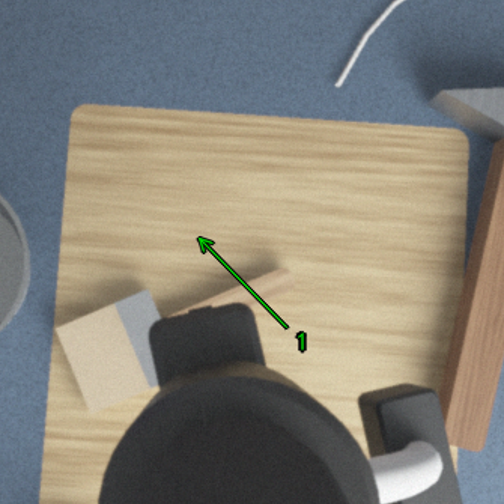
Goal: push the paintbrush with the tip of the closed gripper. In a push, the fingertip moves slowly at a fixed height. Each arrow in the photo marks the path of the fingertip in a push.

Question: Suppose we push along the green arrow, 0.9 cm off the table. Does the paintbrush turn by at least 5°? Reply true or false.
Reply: true
